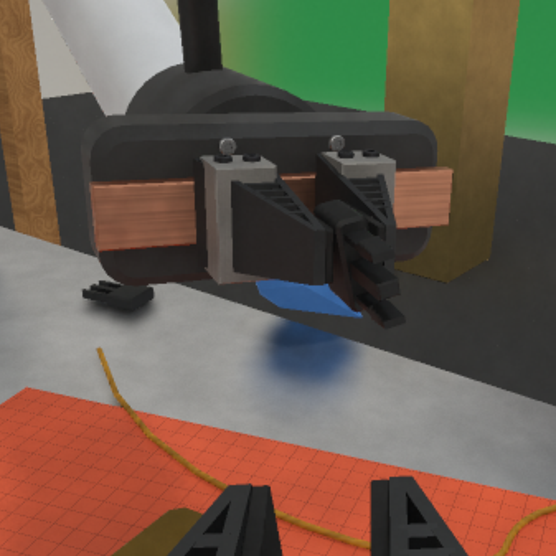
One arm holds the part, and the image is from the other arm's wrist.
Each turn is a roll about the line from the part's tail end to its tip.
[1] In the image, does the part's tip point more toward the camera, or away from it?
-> toward
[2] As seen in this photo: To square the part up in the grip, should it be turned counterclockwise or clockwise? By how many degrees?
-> clockwise, 13°
